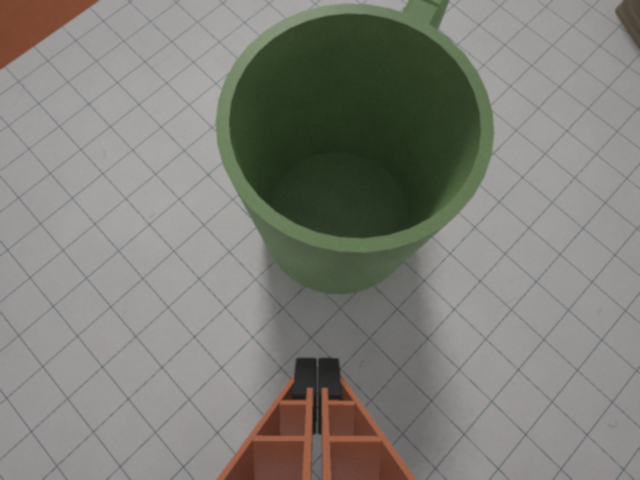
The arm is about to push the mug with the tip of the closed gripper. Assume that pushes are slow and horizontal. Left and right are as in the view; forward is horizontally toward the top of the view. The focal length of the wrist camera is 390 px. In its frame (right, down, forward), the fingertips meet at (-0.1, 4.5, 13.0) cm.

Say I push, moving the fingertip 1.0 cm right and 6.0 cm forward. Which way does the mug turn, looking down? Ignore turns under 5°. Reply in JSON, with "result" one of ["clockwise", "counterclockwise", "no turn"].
{"result": "no turn"}

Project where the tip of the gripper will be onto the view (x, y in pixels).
(345, 206)

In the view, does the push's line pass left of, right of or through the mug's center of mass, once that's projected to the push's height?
Through it

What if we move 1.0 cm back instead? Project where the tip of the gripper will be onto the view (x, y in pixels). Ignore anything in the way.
(317, 407)
